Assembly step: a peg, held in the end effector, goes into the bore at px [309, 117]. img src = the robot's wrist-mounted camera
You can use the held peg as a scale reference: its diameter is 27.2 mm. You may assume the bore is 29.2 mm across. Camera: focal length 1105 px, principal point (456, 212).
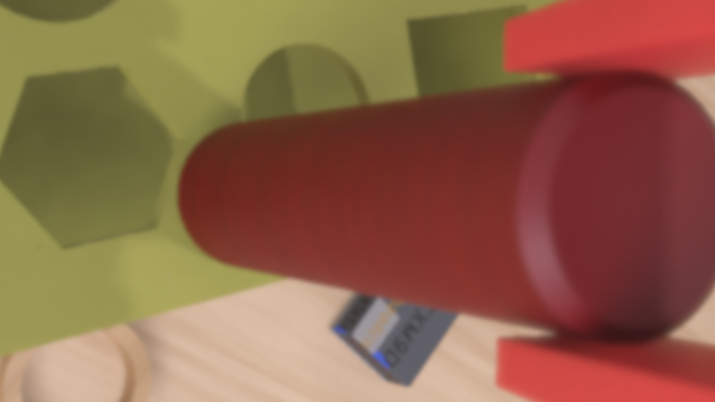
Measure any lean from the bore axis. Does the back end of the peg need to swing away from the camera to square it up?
Yes
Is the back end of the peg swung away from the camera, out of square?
No
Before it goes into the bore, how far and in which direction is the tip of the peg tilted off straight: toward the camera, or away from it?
6.3° away from the camera
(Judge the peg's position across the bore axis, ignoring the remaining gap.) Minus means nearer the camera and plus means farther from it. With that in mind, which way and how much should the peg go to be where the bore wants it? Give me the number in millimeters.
+16.4 mm
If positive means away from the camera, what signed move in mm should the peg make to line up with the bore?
+16.4 mm
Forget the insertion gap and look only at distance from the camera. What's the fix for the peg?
Move it away from the camera.
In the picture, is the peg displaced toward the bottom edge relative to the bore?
Yes
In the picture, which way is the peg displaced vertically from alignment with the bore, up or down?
Down
